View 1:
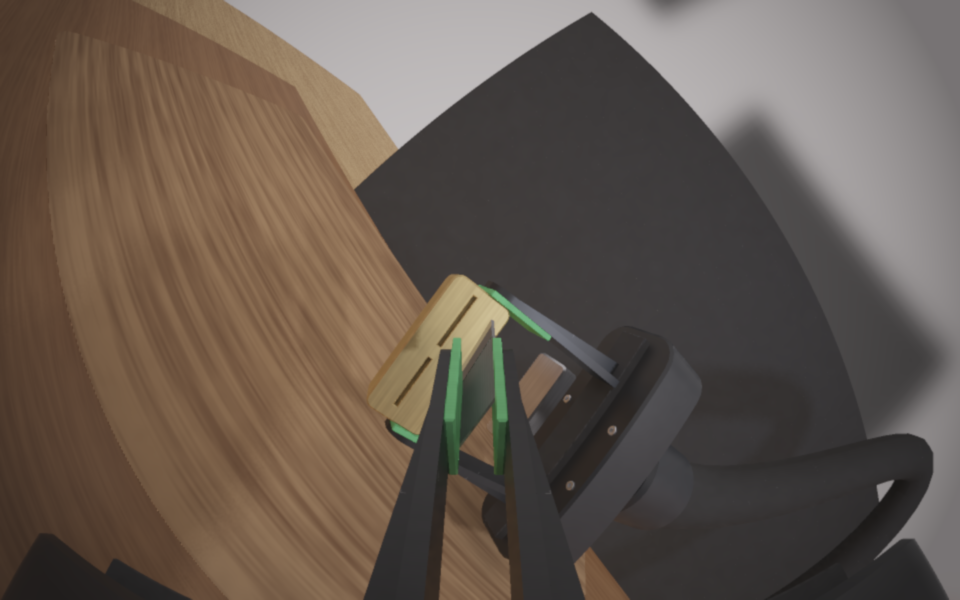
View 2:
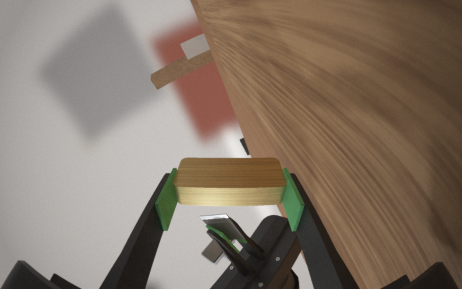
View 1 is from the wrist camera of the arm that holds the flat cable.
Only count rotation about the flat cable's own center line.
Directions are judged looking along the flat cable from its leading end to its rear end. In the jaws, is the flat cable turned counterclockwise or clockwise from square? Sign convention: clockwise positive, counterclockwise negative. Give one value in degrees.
-28

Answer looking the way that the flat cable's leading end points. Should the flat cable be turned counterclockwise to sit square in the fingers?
Yes
